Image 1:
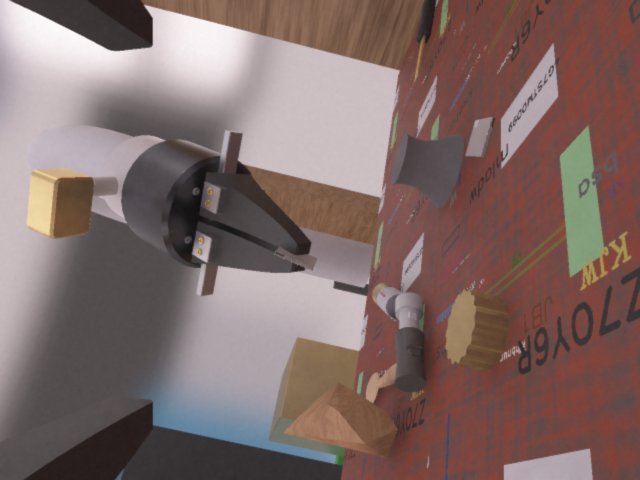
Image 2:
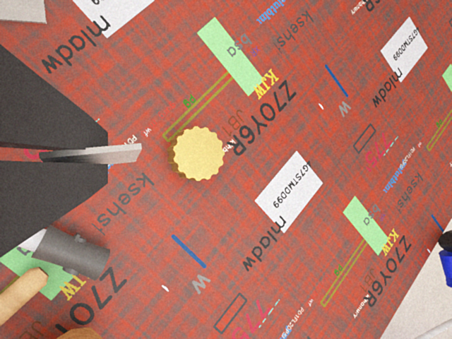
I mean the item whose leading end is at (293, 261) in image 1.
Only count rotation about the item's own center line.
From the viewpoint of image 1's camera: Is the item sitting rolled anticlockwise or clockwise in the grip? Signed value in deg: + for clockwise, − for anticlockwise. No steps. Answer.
9

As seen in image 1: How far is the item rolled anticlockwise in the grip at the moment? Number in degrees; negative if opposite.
-9

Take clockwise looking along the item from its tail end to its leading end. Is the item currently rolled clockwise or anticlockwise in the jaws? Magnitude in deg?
Anticlockwise, 9 deg

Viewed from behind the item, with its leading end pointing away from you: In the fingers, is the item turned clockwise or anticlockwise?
Anticlockwise
